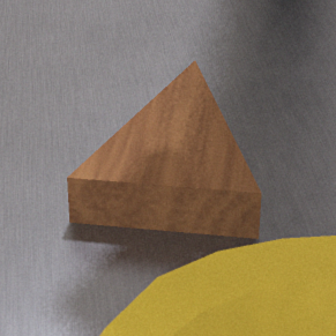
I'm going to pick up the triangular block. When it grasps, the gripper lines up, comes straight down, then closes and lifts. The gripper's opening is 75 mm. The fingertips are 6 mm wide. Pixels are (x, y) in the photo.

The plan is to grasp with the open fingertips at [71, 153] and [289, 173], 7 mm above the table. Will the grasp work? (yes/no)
yes
